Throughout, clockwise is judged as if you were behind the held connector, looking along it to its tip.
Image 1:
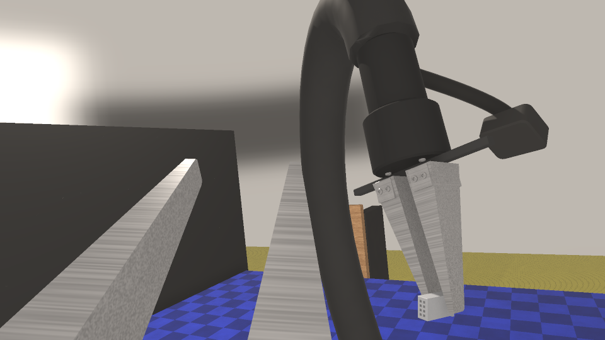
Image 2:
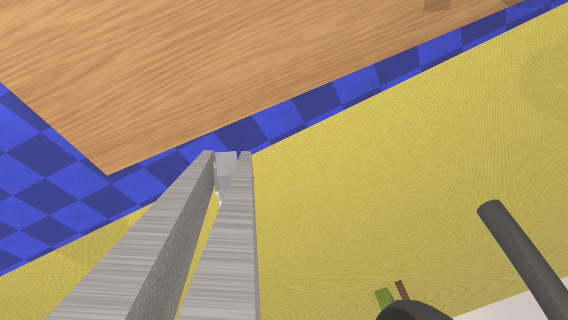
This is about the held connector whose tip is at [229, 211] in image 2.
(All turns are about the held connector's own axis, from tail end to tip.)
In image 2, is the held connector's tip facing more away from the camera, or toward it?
away
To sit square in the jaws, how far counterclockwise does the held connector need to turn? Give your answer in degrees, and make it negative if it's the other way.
-17
